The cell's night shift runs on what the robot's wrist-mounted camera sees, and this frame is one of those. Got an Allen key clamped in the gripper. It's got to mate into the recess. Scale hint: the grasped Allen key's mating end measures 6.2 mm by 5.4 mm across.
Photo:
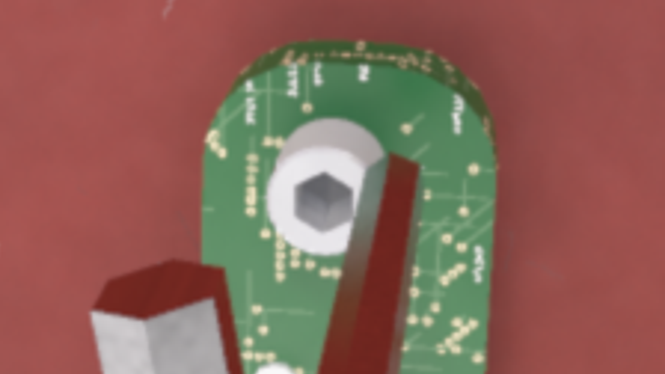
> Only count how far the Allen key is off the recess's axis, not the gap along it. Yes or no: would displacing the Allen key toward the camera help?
No
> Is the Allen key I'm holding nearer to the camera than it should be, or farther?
It's nearer than it should be.
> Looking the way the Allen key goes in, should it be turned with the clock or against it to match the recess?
With it
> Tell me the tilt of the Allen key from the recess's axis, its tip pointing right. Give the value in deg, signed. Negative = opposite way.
0
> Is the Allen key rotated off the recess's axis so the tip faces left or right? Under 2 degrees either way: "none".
none
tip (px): (395, 180)
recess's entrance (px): (323, 202)
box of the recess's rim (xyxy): [293, 172, 353, 232]
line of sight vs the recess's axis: 24 degrees
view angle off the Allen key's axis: 23 degrees
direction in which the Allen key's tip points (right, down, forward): [0.06, -0.25, 0.97]
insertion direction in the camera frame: [0.06, -0.25, 0.97]
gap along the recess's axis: 4.3 mm
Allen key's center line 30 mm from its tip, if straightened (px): (367, 325)
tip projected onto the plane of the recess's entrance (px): (398, 163)
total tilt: 0 degrees
